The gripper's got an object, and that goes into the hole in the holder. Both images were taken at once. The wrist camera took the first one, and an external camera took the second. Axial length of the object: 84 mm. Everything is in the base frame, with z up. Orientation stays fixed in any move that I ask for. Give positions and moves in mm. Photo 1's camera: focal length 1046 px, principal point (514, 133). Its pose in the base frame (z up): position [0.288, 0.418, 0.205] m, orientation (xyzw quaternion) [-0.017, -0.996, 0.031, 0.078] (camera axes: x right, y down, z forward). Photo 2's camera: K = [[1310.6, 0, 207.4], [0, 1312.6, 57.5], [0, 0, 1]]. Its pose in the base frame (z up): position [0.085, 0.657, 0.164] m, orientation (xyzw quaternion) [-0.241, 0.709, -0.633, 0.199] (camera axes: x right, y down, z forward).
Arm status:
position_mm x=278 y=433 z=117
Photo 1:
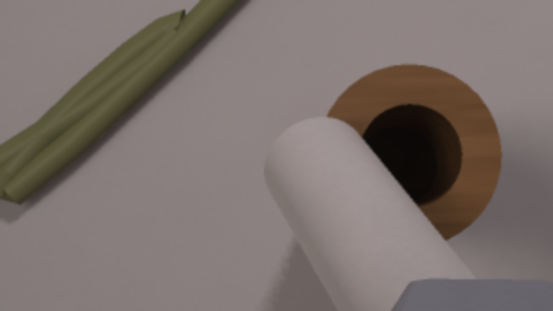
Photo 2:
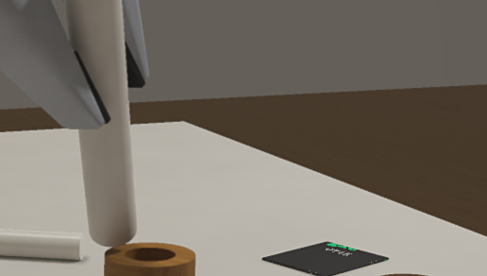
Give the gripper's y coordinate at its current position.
433 mm
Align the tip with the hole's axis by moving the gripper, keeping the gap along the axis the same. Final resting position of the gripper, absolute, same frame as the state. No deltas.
x=267 y=432 z=117
